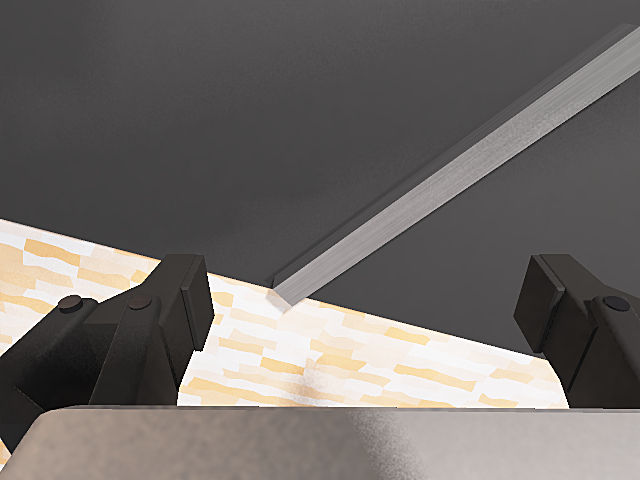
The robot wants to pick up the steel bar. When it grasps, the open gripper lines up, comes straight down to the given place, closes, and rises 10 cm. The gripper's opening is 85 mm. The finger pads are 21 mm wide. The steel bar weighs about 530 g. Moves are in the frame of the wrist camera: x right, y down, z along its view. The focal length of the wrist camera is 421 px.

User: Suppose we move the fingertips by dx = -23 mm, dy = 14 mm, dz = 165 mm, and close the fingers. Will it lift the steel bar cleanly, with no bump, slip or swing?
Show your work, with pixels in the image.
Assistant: Open fingertips: (240, 279) and (367, 279)
Their height above the table: 8 mm
Way in: clear.
The fingers overlap it by 7 mm from their tips.
Width at the pads: 43 mm
Once gripped, the pads press on it about 15° from head-on.
Weight: about 530 g
Center of mass: (430, 187), 101 mm horizontally from the middle of where it's gripped
That's more twist than the pads can resist.
Answer: No.

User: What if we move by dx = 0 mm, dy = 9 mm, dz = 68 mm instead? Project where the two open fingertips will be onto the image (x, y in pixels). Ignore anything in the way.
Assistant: (250, 290) and (445, 290)
